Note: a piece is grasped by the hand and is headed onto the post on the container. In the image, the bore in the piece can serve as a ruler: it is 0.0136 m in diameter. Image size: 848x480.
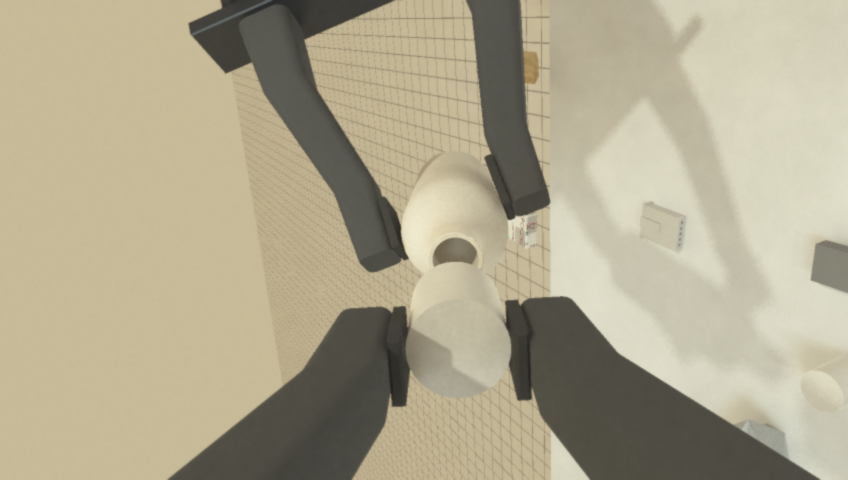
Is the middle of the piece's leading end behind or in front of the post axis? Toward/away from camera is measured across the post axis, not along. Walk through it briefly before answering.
Leading end at x=455, y=303, post at x=455, y=259
Gap along the axis ≈ 19.7 mm
Pushed straight on, it lands at x=454, y=275
Its miss has a component of 15.4 px away from the viewer
Scale that way ≈ 4.31 px/mm
Offset = 15.4 / 4.31 = 3.6 mm
=> Behind
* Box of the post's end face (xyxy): [427, 232, 483, 286]
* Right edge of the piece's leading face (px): x=499, y=302
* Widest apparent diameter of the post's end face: 56 px
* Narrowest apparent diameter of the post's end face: 54 px
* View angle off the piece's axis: 19 degrees
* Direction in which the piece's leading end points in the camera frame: [0.03, -0.22, 0.97]
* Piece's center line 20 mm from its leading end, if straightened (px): x=456, y=341
